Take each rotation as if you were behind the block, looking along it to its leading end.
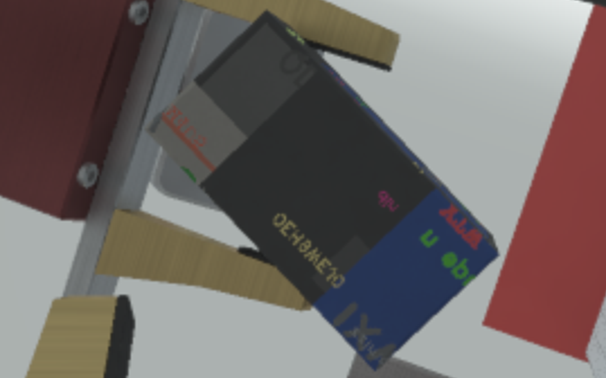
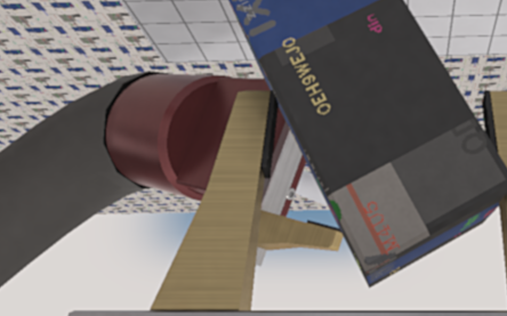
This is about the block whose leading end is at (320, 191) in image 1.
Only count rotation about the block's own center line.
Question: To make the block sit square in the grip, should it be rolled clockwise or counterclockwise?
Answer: Clockwise
